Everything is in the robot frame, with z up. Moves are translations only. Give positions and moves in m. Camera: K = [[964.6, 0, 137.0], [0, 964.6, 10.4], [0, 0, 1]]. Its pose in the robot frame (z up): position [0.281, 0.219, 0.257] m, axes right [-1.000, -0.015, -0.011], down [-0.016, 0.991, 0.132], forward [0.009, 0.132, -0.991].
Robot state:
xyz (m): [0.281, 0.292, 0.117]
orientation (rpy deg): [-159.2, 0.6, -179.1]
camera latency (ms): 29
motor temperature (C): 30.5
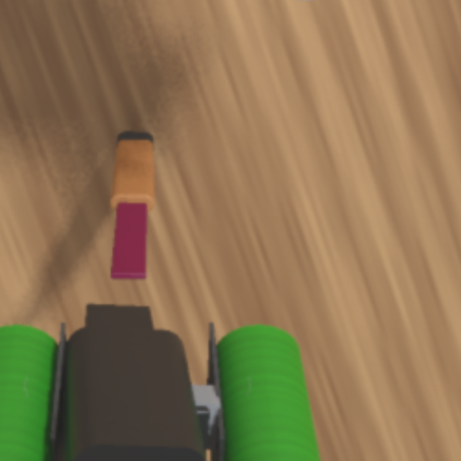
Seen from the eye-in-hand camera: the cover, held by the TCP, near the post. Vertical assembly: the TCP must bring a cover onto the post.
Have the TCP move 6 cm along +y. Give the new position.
[0.281, 0.352, 0.117]

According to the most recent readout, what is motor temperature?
30.5 C

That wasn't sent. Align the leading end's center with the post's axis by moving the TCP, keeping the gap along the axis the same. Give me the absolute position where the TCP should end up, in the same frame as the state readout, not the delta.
[0.279, 0.289, 0.117]
